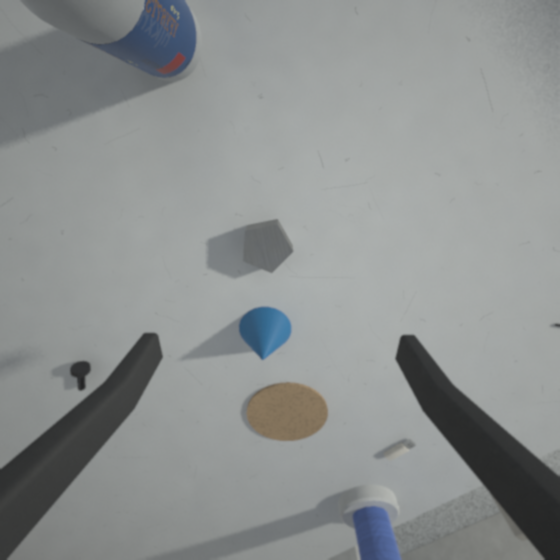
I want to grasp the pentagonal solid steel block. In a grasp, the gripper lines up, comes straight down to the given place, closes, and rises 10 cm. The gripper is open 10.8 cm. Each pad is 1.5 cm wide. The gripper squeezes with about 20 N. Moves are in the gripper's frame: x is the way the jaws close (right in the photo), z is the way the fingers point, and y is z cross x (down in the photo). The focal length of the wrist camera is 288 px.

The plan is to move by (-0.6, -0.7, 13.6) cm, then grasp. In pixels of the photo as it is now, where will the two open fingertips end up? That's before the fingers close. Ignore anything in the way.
(211, 238) and (335, 239)

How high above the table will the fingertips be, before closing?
1.5 cm

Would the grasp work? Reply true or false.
true

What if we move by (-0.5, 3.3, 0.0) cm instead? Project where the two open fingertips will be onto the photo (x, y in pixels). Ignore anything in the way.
(162, 397) and (376, 399)

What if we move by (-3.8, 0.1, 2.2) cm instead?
(104, 320) and (309, 321)
